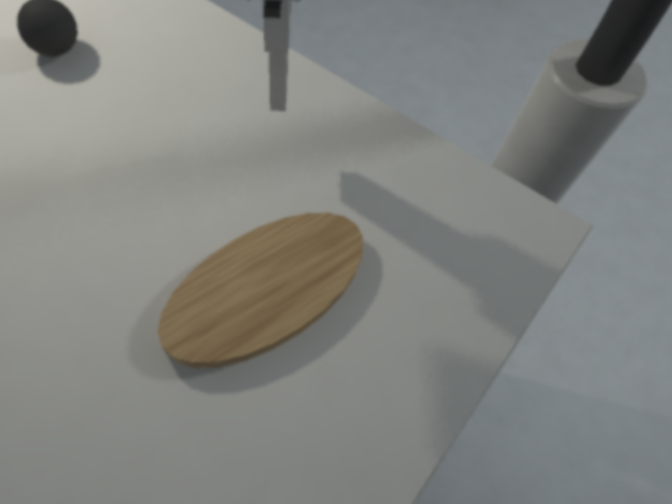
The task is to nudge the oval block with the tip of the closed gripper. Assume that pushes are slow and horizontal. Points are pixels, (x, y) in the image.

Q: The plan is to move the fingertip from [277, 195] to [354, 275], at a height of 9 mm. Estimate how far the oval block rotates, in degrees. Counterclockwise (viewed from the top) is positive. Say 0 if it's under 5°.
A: -43
